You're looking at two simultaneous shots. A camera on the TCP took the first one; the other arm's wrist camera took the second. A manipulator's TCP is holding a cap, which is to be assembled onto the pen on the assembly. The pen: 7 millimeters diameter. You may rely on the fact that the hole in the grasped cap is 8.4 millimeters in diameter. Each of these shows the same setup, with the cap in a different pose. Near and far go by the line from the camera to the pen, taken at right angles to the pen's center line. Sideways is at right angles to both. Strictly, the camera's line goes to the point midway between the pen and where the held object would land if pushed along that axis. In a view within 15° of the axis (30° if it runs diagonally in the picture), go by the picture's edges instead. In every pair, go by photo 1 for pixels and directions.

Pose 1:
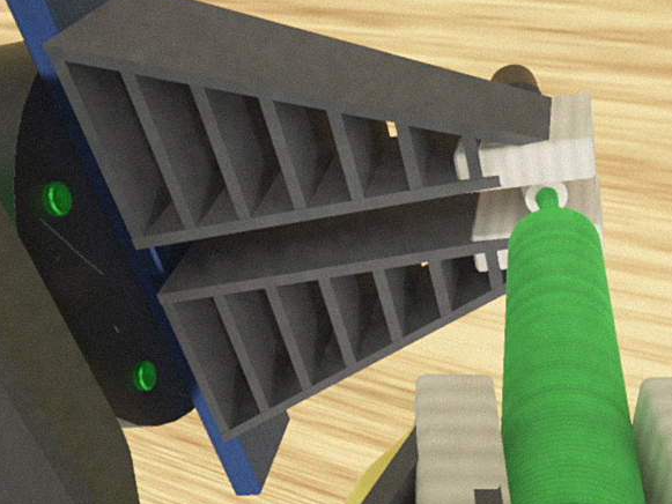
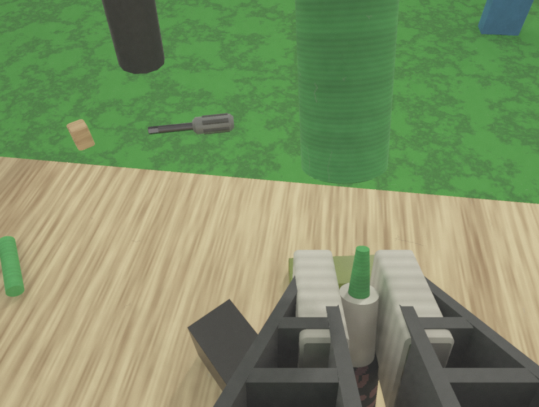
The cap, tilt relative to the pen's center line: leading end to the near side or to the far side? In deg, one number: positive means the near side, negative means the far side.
-4
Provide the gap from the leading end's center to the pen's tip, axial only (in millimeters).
13.7 mm

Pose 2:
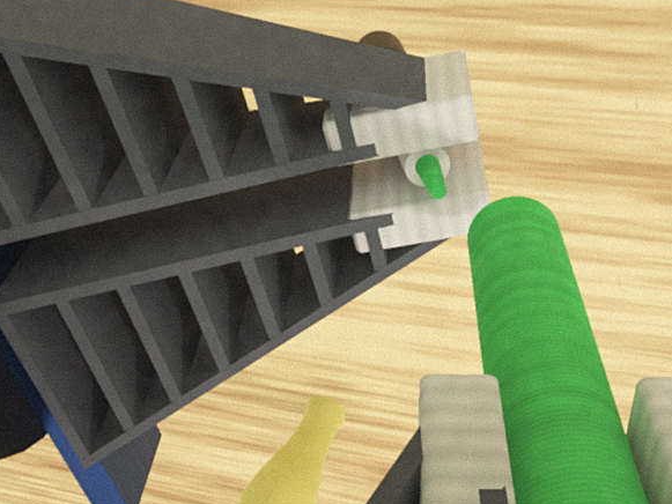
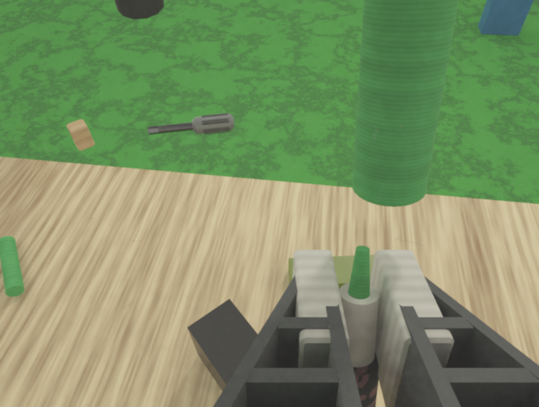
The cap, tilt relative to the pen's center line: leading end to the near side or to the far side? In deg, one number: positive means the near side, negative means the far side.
-4
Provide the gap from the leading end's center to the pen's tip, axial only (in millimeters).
7.0 mm
